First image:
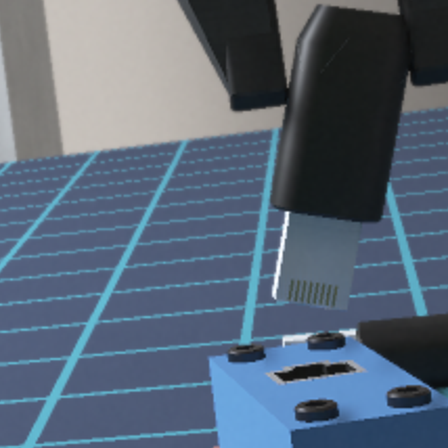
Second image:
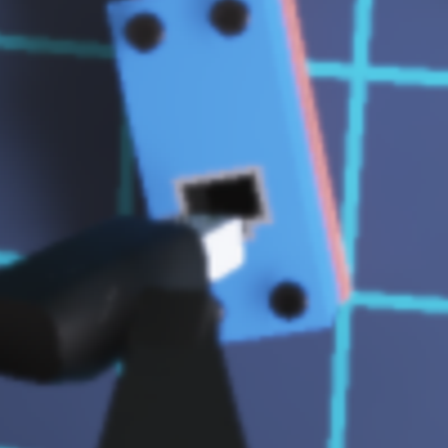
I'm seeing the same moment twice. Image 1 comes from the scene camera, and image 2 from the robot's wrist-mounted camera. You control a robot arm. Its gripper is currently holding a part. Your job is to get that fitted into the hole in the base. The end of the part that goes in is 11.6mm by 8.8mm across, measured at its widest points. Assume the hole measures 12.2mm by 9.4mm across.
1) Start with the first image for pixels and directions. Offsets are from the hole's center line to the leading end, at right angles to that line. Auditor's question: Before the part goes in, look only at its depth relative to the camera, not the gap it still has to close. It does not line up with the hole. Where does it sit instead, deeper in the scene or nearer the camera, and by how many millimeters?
Deeper in the scene, 3.1 mm

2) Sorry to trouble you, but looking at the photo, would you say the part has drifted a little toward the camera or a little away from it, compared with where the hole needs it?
away

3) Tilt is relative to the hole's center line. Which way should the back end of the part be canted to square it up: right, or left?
It should be canted left.

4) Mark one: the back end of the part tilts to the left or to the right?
right

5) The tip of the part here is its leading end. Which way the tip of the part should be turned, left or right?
It should be turned to the right.
